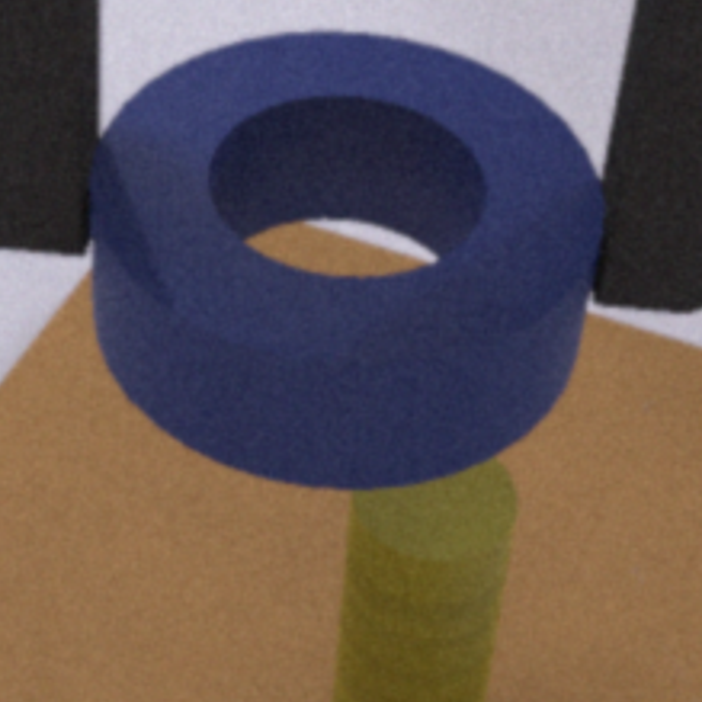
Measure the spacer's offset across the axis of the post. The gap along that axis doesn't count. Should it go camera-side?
No.

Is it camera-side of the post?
Yes.

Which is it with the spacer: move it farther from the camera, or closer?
Move it farther from the camera, 2.2 mm.

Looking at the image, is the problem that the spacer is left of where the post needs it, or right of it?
It's left of it.
